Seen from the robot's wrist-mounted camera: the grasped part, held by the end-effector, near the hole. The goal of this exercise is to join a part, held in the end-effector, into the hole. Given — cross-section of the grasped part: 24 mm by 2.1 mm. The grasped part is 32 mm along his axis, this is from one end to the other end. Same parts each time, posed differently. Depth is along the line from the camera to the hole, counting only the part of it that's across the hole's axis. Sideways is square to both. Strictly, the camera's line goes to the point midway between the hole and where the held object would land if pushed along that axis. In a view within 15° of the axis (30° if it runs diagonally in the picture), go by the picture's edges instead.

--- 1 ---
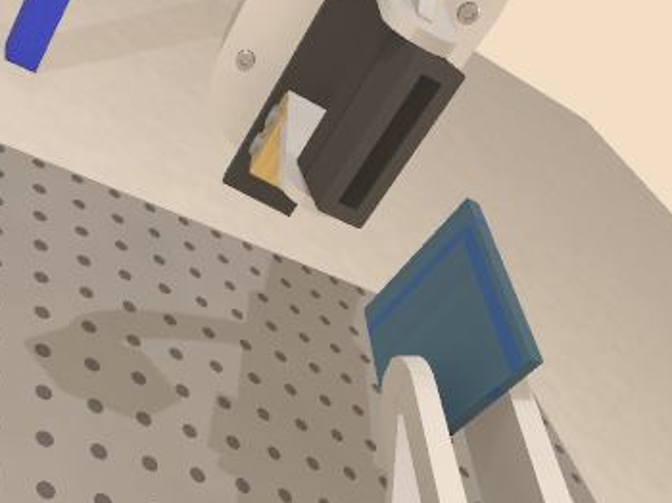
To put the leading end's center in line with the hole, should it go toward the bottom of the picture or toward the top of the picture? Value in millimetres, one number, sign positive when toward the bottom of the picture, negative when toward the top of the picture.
-5.7
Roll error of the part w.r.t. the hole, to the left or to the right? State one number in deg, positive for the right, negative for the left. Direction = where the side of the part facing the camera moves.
0
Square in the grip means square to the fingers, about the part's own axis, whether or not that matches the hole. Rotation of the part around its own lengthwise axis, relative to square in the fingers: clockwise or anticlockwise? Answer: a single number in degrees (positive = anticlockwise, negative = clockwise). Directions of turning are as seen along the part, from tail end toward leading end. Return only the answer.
-26
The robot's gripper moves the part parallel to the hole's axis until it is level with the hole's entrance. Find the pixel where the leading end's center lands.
(366, 175)

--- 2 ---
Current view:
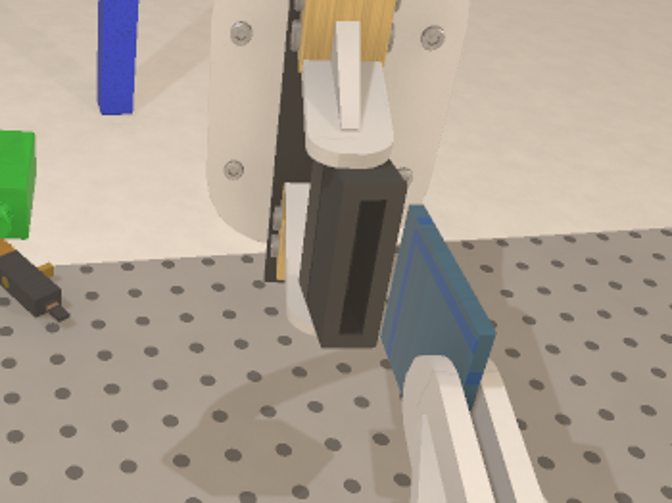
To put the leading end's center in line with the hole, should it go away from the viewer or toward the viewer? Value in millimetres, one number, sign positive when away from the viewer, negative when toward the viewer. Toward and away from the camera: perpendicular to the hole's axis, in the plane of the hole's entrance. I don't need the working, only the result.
3.9
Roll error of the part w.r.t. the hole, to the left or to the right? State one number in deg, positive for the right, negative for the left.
0
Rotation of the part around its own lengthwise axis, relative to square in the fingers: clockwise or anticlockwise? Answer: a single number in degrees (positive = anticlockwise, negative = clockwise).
0
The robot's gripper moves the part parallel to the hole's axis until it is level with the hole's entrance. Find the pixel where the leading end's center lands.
(381, 239)

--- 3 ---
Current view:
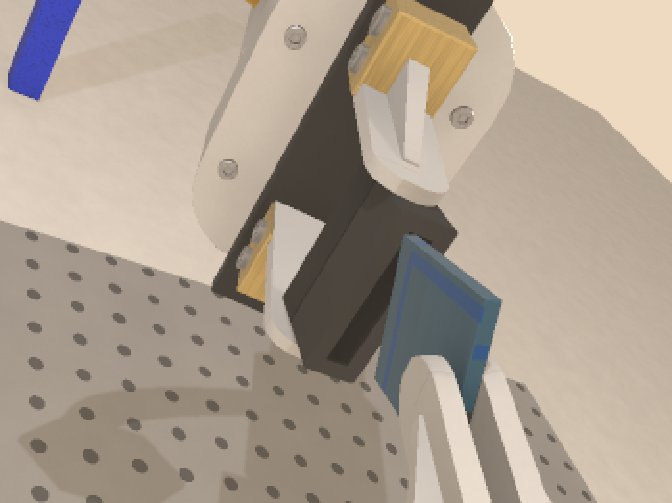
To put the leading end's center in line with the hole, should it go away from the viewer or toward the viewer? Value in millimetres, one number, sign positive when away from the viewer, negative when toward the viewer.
1.3
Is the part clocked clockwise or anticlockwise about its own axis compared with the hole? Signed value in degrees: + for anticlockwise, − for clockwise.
18
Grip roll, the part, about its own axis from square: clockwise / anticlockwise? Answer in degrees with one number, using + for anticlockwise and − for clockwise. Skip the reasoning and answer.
-5
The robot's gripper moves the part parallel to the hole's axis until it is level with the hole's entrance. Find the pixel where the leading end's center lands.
(385, 291)

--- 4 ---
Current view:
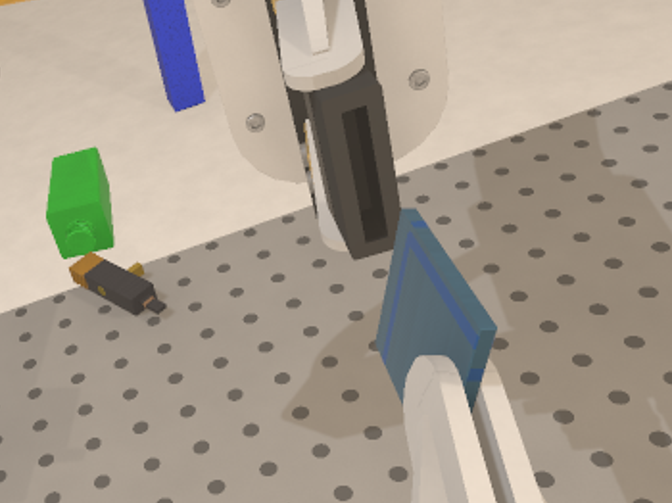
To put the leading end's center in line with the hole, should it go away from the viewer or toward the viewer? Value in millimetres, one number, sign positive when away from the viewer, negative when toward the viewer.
-3.5
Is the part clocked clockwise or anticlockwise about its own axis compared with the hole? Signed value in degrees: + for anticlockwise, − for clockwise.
-18
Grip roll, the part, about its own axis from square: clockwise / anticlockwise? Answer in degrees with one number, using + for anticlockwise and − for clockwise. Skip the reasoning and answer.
0
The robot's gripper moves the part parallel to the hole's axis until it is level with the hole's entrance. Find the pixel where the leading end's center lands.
(353, 204)

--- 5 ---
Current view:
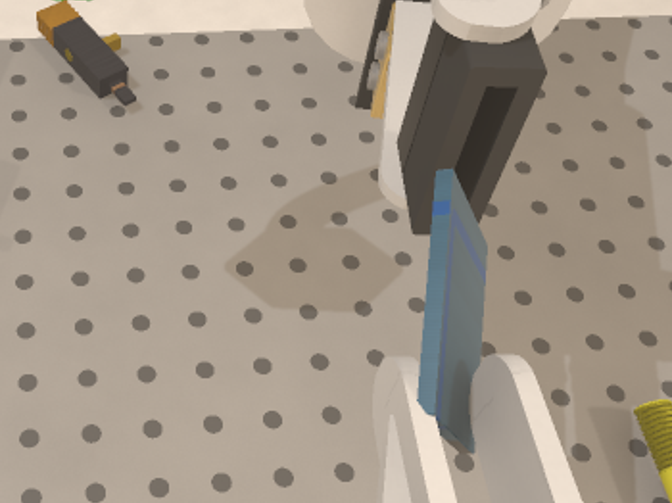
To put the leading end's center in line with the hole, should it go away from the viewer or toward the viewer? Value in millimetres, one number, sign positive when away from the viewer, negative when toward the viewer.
4.8
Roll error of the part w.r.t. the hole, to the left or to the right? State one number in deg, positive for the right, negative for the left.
-29
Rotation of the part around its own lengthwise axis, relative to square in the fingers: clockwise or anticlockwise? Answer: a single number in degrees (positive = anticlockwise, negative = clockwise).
32
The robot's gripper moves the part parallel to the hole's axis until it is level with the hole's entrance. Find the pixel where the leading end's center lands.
(448, 143)

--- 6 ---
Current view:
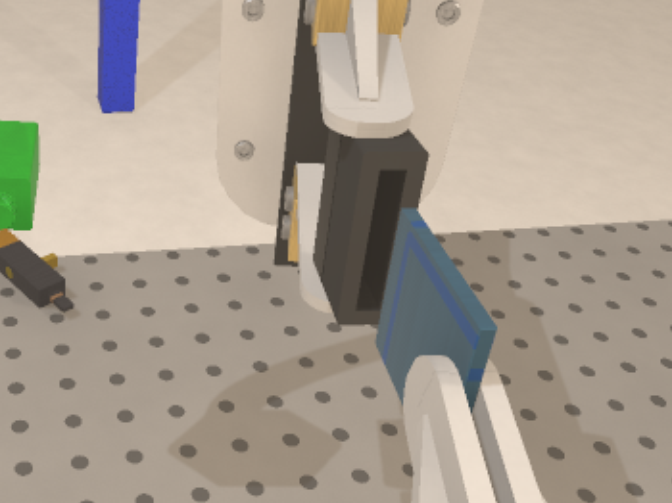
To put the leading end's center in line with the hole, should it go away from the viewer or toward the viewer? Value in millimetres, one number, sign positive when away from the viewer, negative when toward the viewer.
0.4
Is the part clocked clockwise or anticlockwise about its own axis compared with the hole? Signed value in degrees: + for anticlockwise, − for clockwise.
0
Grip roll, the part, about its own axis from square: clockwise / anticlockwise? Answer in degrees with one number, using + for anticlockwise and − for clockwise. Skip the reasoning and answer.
0
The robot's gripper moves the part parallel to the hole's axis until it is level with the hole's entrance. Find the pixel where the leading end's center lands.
(375, 244)

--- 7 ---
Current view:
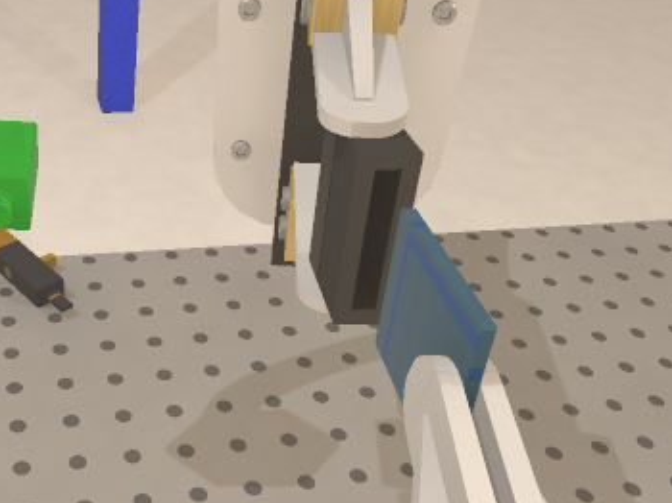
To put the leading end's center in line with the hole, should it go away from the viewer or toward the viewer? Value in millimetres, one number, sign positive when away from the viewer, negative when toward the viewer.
0.0
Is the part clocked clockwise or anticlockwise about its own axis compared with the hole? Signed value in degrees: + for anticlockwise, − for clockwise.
0
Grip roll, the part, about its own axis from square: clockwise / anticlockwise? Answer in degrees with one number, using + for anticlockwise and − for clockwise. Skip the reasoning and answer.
0
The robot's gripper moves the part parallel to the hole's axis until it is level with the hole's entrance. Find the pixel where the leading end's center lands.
(375, 244)

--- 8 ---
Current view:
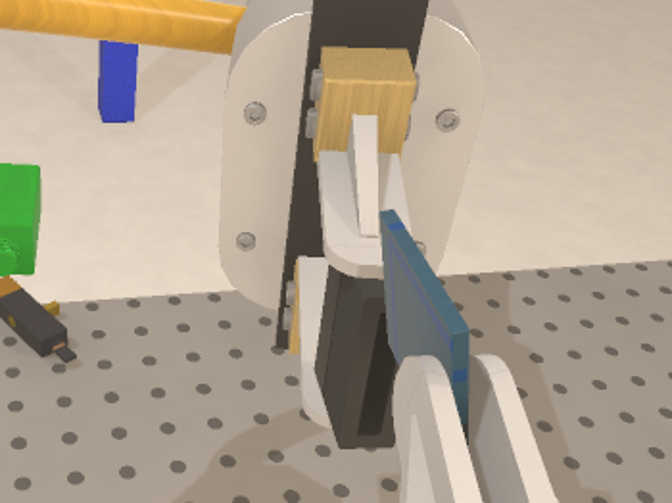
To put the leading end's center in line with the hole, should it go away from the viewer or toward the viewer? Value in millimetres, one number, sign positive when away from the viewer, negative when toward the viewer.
17.9
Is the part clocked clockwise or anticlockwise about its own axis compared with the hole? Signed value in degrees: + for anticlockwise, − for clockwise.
13
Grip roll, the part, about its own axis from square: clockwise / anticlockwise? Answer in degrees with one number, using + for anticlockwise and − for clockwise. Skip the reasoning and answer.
13
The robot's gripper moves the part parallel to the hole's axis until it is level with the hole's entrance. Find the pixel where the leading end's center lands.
(390, 278)
